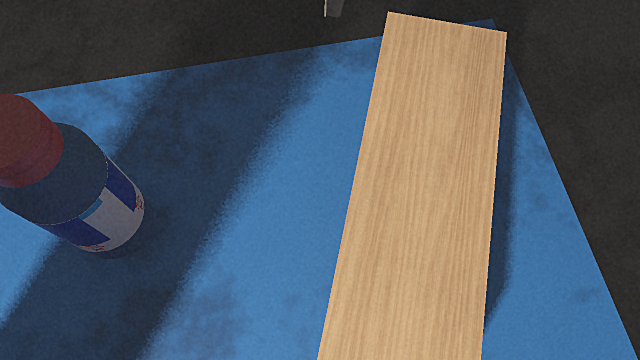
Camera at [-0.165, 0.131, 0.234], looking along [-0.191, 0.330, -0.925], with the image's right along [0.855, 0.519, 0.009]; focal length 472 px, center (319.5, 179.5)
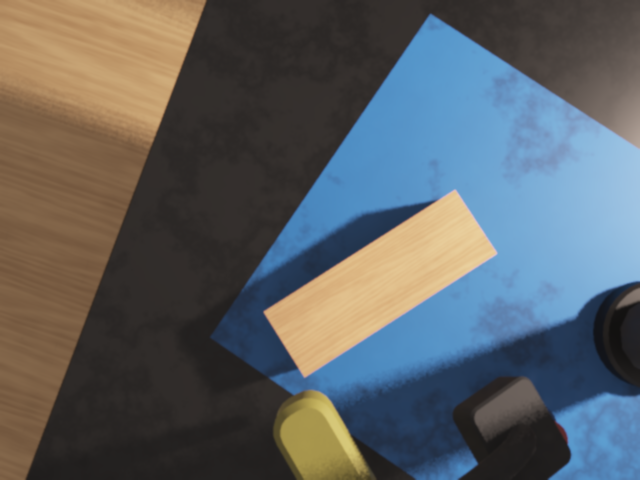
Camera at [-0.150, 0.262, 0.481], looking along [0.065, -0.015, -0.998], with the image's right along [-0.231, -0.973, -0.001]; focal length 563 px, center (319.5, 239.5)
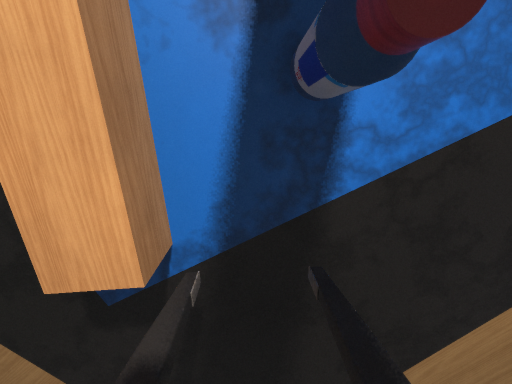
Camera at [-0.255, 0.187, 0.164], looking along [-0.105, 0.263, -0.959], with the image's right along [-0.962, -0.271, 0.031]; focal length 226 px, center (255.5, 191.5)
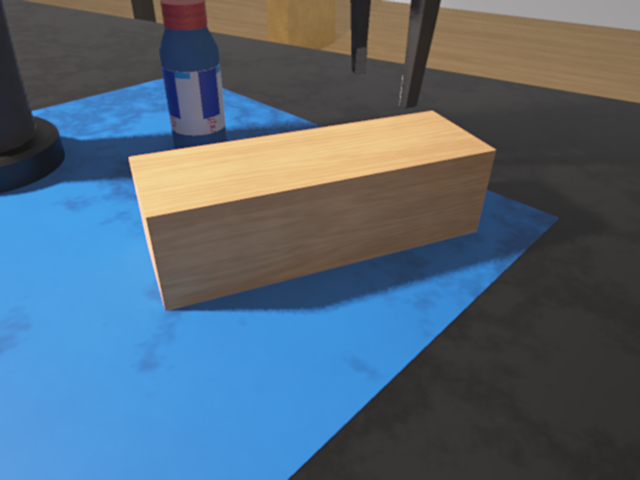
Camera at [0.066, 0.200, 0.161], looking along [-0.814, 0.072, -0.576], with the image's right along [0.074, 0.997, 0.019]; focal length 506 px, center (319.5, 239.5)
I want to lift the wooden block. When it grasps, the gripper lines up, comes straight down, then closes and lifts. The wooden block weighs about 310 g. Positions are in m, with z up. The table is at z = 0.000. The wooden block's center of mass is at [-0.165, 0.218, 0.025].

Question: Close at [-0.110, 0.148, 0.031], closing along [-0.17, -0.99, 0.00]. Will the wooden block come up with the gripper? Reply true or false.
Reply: false
